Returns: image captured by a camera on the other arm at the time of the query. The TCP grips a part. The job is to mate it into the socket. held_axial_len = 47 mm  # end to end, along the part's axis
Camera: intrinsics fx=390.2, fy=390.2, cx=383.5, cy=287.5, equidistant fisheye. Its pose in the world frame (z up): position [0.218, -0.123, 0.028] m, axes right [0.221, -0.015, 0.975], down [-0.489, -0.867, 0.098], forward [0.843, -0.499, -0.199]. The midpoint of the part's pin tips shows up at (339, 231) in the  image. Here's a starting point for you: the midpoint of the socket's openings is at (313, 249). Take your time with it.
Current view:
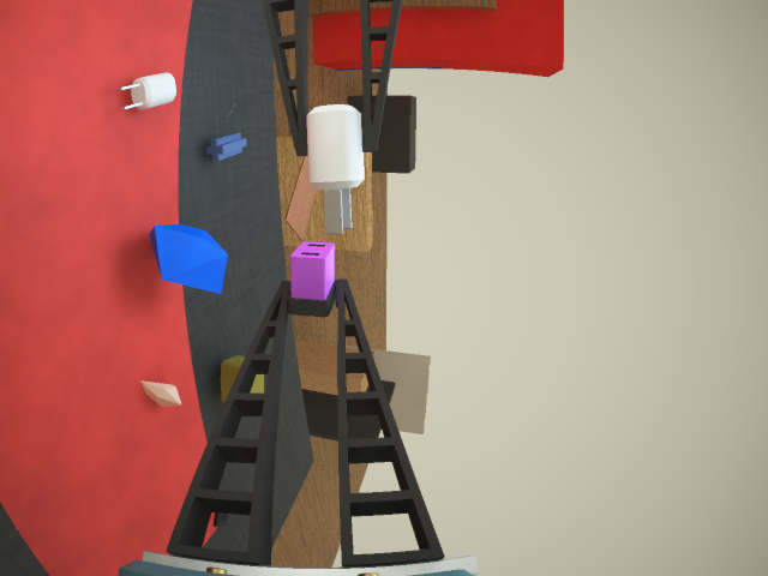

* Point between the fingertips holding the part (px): (336, 153)
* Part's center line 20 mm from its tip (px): (337, 179)
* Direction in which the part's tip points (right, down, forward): [0.03, 0.95, 0.30]
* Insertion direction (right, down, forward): [-0.06, 0.92, 0.38]
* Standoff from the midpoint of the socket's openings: 11.1 mm
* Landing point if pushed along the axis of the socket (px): (339, 259)
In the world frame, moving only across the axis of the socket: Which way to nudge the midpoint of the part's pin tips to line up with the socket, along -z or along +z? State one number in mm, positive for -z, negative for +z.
14.3
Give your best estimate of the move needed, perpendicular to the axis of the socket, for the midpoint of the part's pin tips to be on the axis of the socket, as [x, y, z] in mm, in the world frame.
[8.2, -0.6, -14.3]
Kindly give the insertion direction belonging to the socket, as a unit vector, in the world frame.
[-0.15, -0.99, -0.04]
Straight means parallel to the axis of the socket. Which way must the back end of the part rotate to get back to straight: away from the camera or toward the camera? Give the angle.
Toward the camera, 6°
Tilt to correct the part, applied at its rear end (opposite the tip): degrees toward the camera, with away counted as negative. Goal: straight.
6°
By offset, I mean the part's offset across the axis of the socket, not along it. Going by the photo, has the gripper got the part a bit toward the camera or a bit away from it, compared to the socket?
A bit toward the camera, 12.7 mm.
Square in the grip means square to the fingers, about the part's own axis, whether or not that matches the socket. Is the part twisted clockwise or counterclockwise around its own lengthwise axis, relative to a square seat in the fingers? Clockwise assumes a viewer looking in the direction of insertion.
Clockwise
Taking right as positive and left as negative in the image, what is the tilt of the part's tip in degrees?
4°
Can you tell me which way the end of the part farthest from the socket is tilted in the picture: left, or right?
Left
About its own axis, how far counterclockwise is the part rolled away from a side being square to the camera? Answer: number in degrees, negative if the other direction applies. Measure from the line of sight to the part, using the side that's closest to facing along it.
-17
